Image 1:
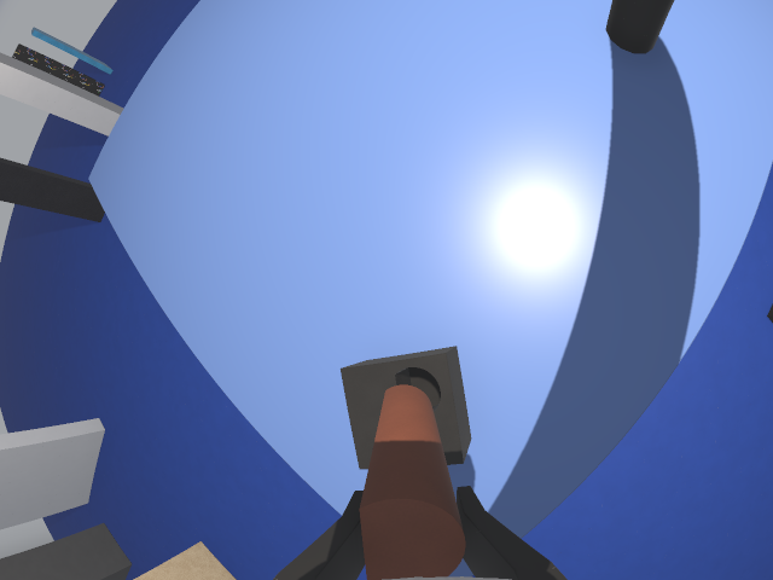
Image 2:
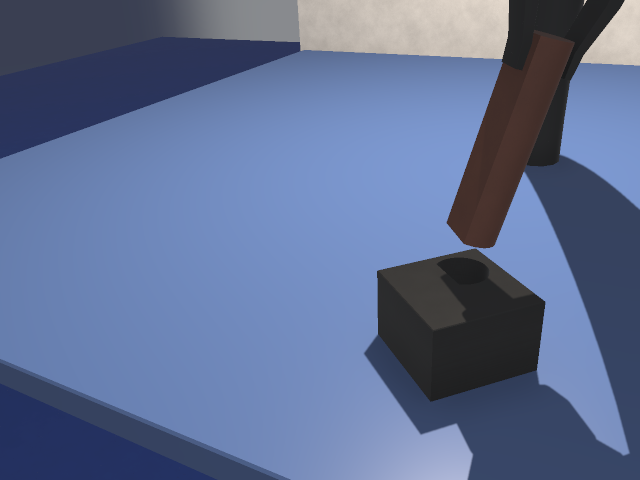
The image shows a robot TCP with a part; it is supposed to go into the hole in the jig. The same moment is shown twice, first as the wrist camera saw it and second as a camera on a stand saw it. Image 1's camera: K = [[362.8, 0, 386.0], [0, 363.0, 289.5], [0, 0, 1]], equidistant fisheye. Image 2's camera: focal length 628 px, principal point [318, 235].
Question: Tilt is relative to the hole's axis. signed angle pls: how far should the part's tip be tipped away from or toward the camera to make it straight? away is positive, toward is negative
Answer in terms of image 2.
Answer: +4.0°
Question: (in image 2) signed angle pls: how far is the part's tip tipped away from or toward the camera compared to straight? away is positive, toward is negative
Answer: -4.0°
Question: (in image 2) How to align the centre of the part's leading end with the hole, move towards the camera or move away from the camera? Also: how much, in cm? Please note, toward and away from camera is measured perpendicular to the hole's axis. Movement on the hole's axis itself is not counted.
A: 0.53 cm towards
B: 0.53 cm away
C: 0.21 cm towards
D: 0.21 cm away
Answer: B
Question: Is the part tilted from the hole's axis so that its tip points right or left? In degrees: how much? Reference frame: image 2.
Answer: Left, 15.5°
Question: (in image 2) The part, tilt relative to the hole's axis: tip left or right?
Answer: Left
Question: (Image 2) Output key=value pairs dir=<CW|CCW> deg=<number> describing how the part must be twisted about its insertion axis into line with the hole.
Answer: dir=CCW deg=7.8
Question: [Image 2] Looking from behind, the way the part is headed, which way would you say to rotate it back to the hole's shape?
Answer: Counterclockwise.
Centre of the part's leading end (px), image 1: [403, 412]
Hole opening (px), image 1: [413, 394]
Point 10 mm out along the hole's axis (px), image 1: [410, 396]
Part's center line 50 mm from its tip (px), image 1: [403, 439]
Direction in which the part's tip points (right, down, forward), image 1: [0.05, 0.03, 1.00]
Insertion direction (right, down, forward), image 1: [0.32, 0.06, 0.95]
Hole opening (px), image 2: [461, 270]
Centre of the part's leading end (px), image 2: [468, 234]
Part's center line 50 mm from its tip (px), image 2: [491, 174]
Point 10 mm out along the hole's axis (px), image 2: [462, 259]
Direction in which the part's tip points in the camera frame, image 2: [-0.22, 0.88, 0.43]
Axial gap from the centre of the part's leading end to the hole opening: 3.44 cm
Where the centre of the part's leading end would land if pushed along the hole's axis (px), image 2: [466, 274]
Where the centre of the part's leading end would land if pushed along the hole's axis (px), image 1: [415, 401]
